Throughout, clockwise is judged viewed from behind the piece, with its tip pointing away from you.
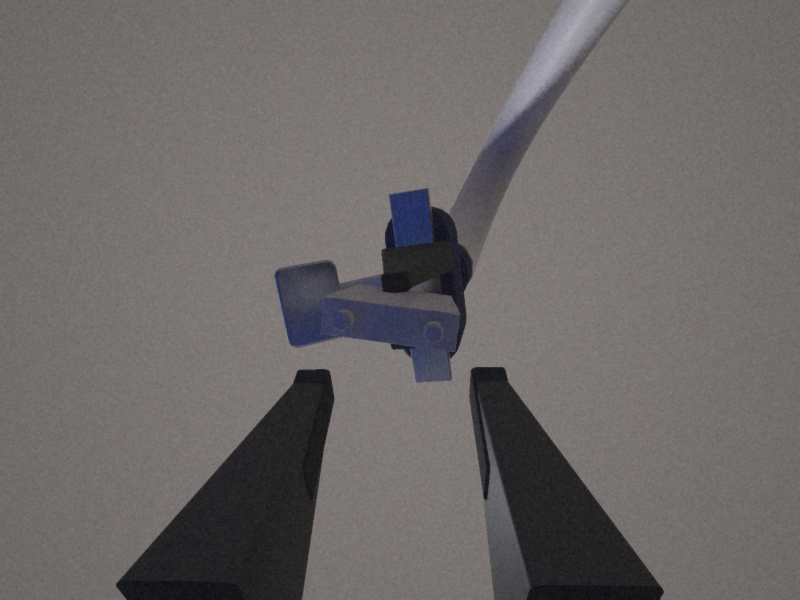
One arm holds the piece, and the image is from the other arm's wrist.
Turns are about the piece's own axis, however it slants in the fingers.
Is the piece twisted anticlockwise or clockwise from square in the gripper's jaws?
anticlockwise
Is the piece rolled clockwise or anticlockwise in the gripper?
anticlockwise
